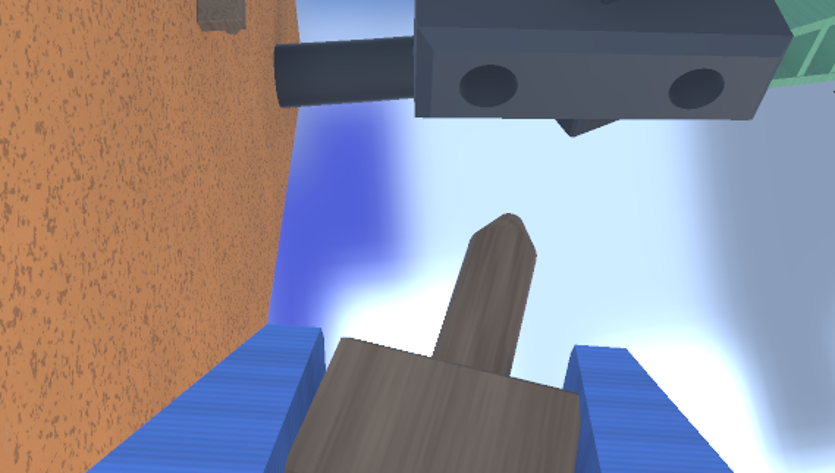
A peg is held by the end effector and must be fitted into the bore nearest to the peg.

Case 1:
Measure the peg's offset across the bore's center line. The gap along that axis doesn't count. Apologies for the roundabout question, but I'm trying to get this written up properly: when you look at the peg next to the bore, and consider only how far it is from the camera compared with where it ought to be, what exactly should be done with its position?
Move it farther from the camera

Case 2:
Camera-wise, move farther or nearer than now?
Farther

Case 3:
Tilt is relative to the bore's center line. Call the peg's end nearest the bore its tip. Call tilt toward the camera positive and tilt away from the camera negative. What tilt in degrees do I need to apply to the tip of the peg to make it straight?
+11°

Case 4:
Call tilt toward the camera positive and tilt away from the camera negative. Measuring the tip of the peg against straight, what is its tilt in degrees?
-11°

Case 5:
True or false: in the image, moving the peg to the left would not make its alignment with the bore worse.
True

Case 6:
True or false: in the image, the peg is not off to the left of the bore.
True

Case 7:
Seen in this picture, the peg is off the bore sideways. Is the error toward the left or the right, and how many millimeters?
Toward the right, 0.7 mm

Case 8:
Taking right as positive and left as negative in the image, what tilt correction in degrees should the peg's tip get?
-16°

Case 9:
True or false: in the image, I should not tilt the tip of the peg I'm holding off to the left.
False

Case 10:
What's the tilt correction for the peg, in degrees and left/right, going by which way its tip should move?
16° left
